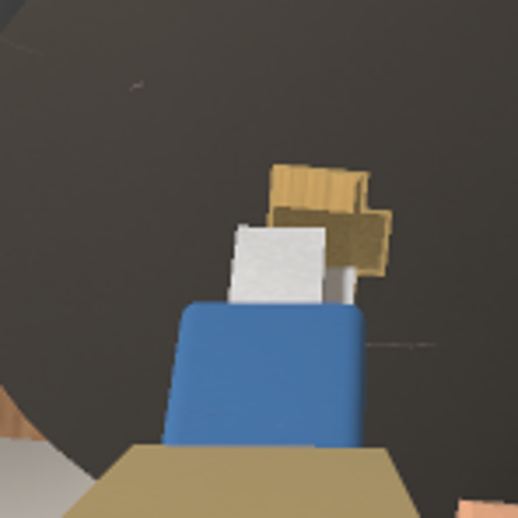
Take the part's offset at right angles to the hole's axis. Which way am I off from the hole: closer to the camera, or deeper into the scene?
Closer to the camera.
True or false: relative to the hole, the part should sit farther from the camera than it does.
True
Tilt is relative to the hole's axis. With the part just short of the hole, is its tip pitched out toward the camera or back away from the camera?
Back away from the camera
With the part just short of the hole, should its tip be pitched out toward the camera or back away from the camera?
Out toward the camera
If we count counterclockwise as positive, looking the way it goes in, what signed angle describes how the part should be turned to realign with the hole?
-5.0°
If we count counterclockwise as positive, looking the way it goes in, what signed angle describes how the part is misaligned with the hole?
5.0°
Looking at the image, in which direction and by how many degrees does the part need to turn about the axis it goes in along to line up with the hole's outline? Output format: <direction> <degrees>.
clockwise 5.0
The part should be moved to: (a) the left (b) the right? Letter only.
b
